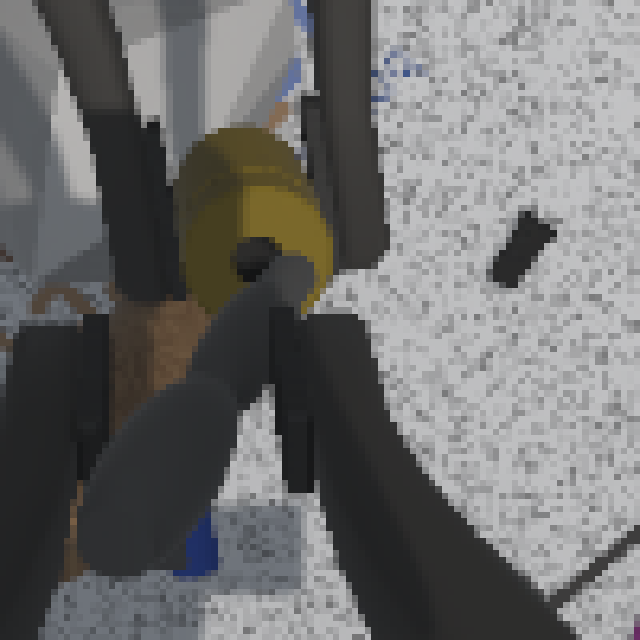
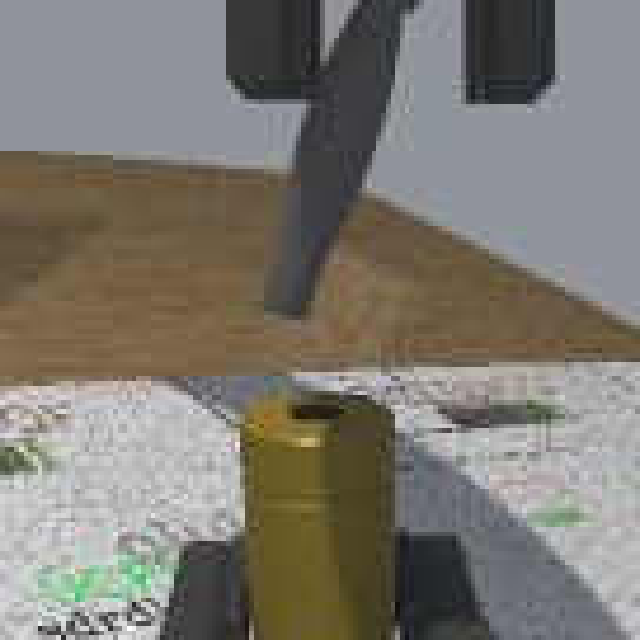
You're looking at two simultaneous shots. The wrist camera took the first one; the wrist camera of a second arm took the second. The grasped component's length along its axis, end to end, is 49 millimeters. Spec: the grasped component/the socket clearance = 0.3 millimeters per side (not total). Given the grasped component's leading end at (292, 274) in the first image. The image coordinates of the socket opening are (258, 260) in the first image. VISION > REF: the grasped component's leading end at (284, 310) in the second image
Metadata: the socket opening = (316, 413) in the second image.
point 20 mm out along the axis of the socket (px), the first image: (276, 337)
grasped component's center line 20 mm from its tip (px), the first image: (234, 362)
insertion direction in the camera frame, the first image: [-0.04, -0.36, 0.93]
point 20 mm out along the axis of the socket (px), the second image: (309, 202)
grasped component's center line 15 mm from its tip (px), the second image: (333, 152)
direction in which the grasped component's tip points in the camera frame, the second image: [-0.29, 0.87, 0.40]
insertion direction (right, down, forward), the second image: [0.04, 0.92, 0.40]
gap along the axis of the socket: 10.5 mm
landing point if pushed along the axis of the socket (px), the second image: (288, 420)
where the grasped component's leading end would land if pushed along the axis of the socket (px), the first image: (281, 237)

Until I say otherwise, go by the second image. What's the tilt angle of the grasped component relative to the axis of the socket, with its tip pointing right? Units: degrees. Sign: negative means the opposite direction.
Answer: -19

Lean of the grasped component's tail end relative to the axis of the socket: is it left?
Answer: no

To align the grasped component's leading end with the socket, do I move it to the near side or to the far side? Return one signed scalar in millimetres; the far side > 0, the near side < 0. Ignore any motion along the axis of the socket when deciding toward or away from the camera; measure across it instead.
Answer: 1.8

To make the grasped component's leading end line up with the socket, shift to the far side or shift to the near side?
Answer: far side

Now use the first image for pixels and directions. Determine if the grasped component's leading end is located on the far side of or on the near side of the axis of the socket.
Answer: near side

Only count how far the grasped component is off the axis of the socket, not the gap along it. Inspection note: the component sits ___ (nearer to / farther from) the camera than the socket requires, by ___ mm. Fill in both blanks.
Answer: Nearer to, 1.6 mm

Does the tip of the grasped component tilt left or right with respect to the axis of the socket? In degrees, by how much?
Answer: 19° right
